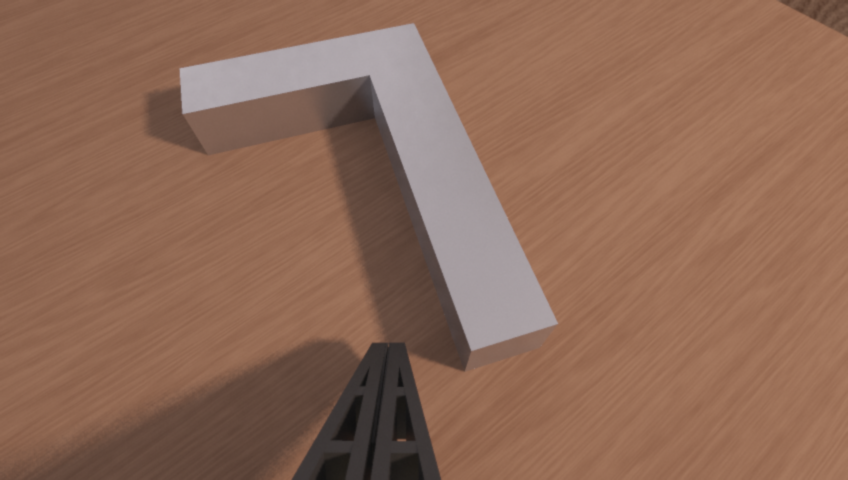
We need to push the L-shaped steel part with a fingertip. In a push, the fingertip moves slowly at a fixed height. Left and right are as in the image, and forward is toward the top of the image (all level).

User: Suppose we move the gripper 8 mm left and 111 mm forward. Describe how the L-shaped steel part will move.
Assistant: It slides along with almost no turn.
